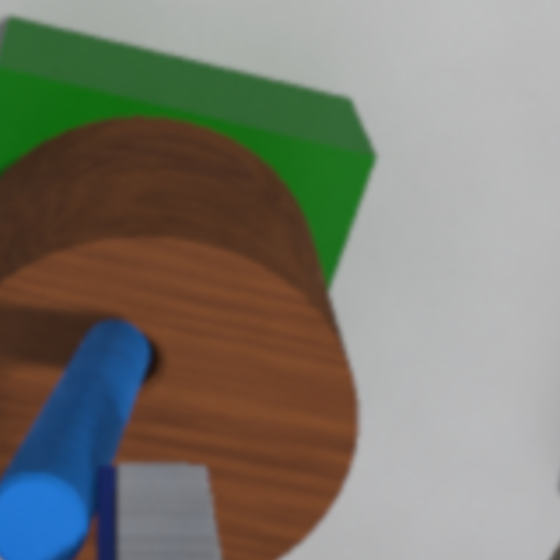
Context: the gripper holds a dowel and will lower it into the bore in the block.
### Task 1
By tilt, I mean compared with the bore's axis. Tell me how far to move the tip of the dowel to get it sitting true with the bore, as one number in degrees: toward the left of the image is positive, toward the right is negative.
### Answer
6°
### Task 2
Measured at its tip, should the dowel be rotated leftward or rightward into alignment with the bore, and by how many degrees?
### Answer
Leftward, 6°
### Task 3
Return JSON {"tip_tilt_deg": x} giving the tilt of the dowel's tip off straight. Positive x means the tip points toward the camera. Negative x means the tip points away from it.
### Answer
{"tip_tilt_deg": -18}
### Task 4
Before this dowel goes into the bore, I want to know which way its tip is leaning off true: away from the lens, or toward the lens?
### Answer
Away from the lens
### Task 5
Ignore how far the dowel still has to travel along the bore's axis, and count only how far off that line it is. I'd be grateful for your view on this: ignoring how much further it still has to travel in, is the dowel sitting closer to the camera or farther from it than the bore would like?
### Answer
closer
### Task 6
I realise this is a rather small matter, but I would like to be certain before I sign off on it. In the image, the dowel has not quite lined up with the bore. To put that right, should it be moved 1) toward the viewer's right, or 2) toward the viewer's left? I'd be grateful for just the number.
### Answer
1
